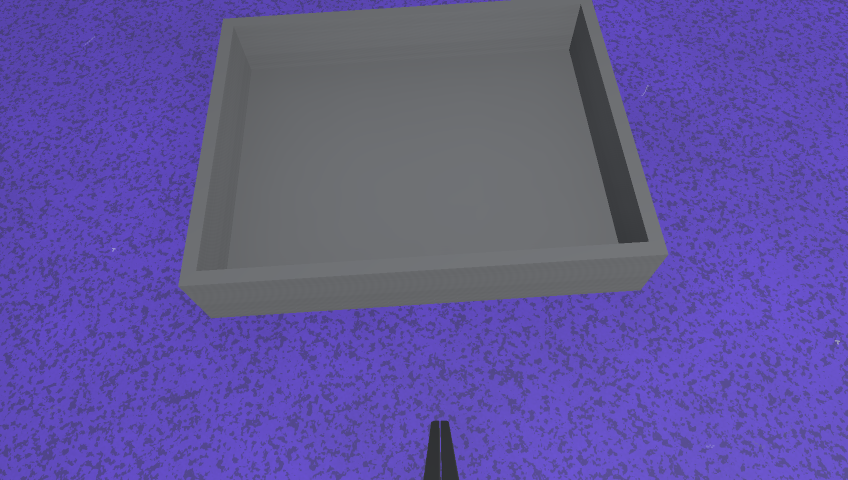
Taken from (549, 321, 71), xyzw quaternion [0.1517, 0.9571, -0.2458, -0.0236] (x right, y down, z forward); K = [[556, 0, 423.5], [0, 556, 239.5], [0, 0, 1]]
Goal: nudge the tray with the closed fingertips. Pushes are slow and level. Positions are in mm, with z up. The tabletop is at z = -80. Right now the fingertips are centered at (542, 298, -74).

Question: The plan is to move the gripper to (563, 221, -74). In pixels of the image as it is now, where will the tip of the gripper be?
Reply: (296, 205)

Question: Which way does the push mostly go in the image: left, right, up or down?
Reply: up

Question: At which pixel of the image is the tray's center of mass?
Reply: (416, 152)

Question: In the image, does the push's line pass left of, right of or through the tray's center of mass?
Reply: Left of it

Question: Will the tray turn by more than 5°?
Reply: Yes.
